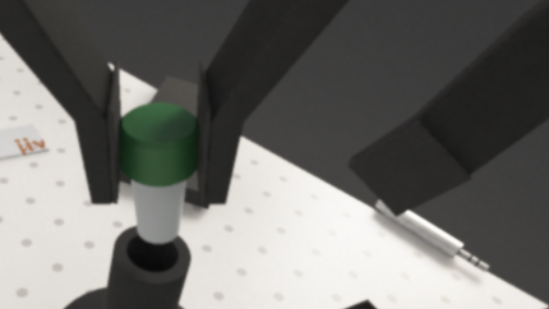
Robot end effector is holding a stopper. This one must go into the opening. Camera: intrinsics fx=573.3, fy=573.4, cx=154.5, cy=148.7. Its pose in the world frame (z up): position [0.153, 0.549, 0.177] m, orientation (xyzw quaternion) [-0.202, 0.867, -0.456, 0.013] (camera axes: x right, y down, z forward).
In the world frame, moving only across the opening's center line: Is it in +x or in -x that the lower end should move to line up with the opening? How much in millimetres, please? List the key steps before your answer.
Move right ≈ -0.1 mm, along [-0.98, -0.21, 0.00]
Move away from the camera ≈ 0.0 mm, along [0.21, -0.98, 0.00]
x: -0.1 × -0.98 + 0.0 × 0.21 = 0.1 mm
=> +x, 0.1 mm
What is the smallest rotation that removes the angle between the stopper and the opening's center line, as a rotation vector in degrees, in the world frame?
[3, -9, 0]
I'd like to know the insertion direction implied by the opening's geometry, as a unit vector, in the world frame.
[0.00, 0.00, -1.00]
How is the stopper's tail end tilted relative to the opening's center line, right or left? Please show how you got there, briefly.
Lower end at (158, 228)
30 mm back along its center line: (158, 126)
If it were straight, that would be at (181, 128)
The difference has a component of 22.5 px left
At about 4.67 px/mm, that's 22.5 / 4.67 = 4.8 mm
Its tail end leans asin(4.8 / 30) = 9° that way, so its lower end points right
=> Left
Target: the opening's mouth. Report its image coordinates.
(152, 252)
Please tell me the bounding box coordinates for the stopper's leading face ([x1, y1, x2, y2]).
[137, 213, 179, 243]
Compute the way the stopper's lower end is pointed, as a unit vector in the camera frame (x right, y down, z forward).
[0.00, 0.81, 0.59]
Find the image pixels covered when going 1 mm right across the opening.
3.9
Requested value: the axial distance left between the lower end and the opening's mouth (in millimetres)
8.6 mm
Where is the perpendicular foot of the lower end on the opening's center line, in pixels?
(158, 227)
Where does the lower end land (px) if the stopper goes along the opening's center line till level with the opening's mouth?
(153, 252)
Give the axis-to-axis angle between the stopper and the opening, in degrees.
9 degrees
